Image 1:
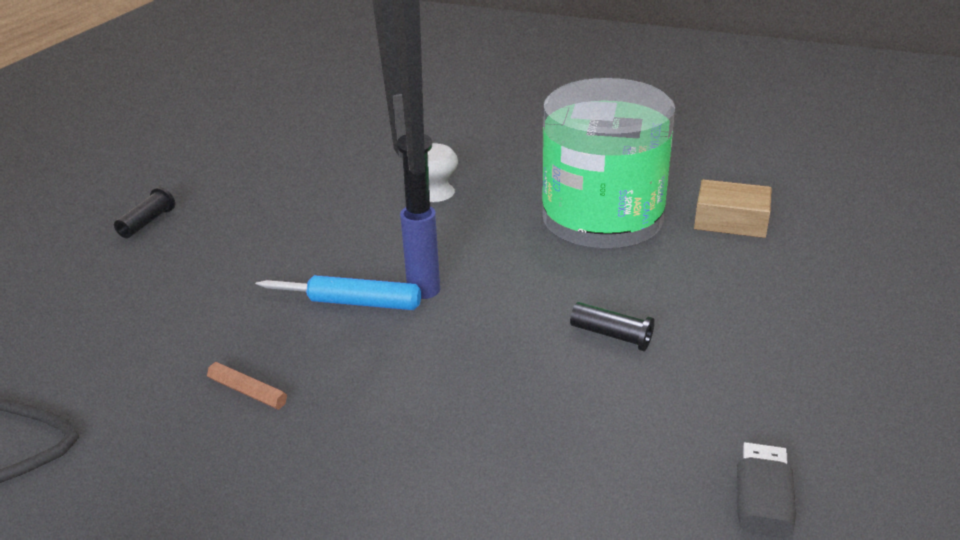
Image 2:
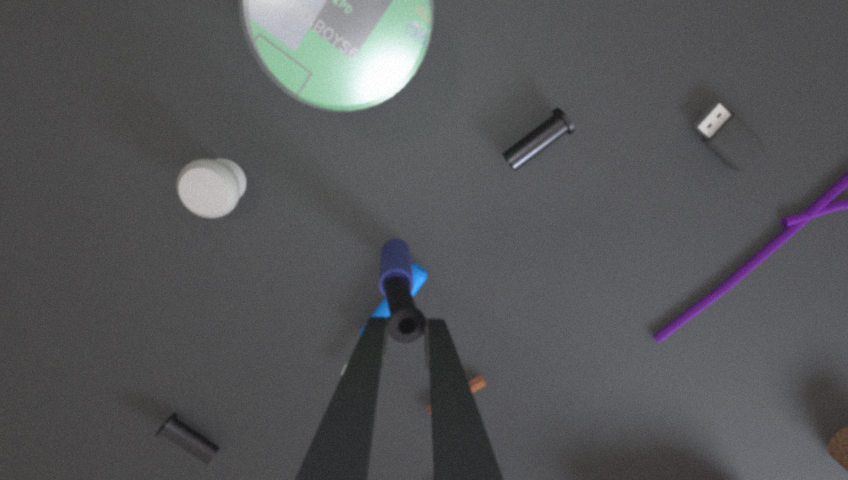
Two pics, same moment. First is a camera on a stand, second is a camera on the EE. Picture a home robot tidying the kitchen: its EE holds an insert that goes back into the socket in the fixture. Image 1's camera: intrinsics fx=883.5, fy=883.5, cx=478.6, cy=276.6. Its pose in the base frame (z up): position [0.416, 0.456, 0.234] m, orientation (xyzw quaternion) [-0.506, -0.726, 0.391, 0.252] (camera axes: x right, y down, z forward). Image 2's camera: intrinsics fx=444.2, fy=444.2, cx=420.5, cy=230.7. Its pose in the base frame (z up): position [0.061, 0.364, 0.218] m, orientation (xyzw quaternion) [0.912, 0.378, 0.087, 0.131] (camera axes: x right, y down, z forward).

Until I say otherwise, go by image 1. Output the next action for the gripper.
Swing the insert's tail end 6° to the far side, pivoting on its tip. Then slide it straight in.
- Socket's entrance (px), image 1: (417, 213)
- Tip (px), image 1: (418, 206)
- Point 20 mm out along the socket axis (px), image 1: (414, 171)
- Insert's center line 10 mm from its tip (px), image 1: (417, 187)
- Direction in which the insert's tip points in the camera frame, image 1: [0.00, 0.76, 0.65]
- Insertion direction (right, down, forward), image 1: [0.03, 0.82, 0.57]
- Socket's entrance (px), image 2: (396, 284)
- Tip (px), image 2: (396, 287)
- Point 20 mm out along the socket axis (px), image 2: (396, 306)
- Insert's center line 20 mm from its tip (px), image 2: (402, 309)
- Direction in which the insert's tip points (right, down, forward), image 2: [-0.17, -0.32, 0.93]
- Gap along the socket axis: 0.0031 m
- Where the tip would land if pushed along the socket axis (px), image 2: (396, 284)
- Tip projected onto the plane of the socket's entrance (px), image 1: (418, 212)
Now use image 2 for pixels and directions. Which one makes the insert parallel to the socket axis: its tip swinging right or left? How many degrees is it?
6° right
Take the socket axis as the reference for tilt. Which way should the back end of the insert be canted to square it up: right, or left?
It should be canted left.
